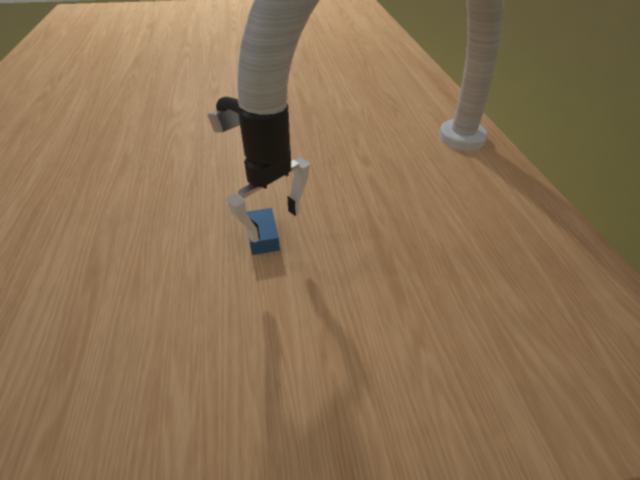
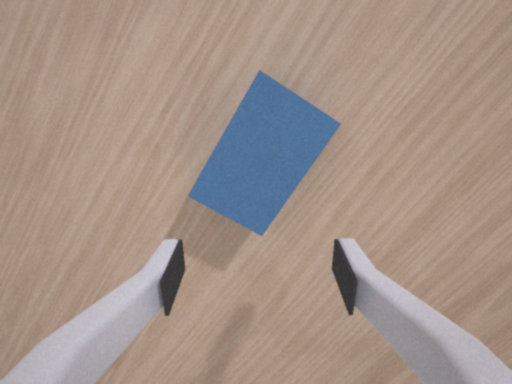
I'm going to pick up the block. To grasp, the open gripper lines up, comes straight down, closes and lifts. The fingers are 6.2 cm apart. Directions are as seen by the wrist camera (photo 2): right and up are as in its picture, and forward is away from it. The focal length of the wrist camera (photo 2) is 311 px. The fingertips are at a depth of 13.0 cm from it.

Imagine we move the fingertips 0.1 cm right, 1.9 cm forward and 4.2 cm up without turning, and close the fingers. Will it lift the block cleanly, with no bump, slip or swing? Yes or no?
Yes

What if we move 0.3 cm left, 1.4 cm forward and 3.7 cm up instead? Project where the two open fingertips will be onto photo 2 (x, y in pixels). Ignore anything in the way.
[185, 167] and [319, 166]

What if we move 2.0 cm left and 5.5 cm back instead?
[47, 300] and [303, 299]

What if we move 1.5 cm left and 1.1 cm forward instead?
[157, 250] and [294, 249]

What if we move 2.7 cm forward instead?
[196, 244] and [319, 244]

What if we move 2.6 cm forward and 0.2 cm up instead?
[196, 240] and [319, 239]

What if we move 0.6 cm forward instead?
[187, 251] and [329, 251]

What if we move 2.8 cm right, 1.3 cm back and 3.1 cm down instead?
[251, 342] and [417, 342]
